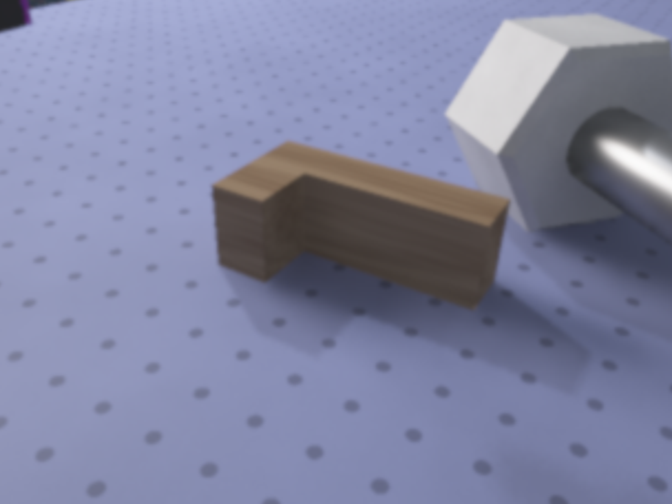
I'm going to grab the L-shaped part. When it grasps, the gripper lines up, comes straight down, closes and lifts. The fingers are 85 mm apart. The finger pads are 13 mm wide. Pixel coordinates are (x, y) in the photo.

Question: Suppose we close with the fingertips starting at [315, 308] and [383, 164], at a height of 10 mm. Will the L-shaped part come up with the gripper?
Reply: Yes
